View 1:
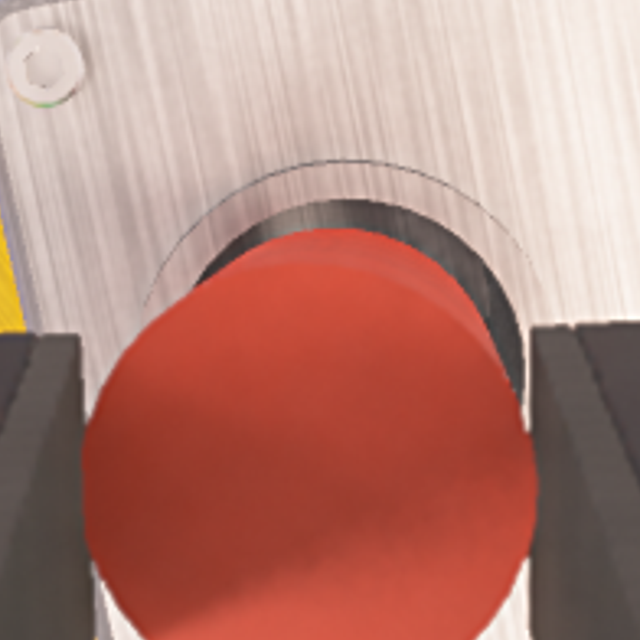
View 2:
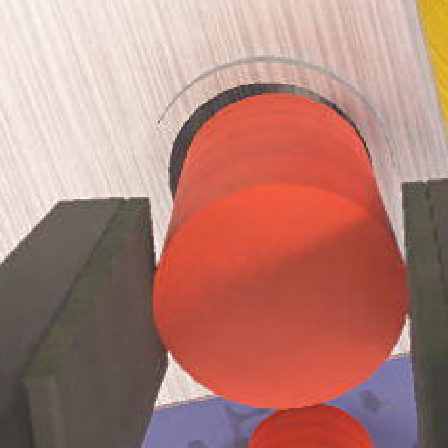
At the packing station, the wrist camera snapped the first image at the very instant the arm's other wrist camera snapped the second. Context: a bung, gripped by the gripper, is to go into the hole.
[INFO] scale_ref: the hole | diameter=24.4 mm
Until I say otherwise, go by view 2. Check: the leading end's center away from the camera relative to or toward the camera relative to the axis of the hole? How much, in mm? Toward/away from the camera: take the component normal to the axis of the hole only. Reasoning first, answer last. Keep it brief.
Leading end at (277, 182), hole at (271, 179)
Gap along the axis ≈ 2.4 mm
Pushed straight in, it lands at (278, 174)
Its miss has a component of 5.6 px toward the camera
Scale that way ≈ 7.69 px/mm
Offset = 5.6 / 7.69 = 0.7 mm
Answer: 0.7 mm toward

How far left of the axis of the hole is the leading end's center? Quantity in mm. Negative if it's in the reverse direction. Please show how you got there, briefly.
Leading end at (277, 182), hole at (271, 179)
Gap along the axis ≈ 2.4 mm
Pushed straight in, it lands at (278, 174)
Its miss has a component of 6.8 px right
Scale that way ≈ 8.45 px/mm
Offset = 6.8 / 8.45 = 0.8 mm
Answer: -0.8

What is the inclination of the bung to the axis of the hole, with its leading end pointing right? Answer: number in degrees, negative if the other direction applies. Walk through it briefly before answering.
Leading end at (277, 182)
20 mm back along its center line: (280, 257)
If it were straight, that would be at (267, 257)
The difference has a component of 12.9 px right
At about 9.7 px/mm, that's 12.9 / 9.7 = 1.3 mm
Its back end leans asin(1.3 / 20) = 4° that way, so its leading end points left
Answer: -4
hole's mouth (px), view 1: (347, 376)
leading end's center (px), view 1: (334, 391)
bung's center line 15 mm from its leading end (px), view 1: (321, 436)
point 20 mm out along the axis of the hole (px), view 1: (354, 436)
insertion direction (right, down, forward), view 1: [0.00, -0.16, 0.99]
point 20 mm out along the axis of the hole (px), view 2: (260, 252)
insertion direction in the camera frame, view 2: [-0.04, -0.43, 0.90]
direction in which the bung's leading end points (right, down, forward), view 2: [-0.11, -0.43, 0.90]
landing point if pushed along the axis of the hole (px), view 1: (333, 384)

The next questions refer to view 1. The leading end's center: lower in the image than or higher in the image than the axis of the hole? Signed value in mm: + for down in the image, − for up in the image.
0.6

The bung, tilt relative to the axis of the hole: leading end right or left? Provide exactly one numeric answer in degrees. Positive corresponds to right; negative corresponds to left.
4
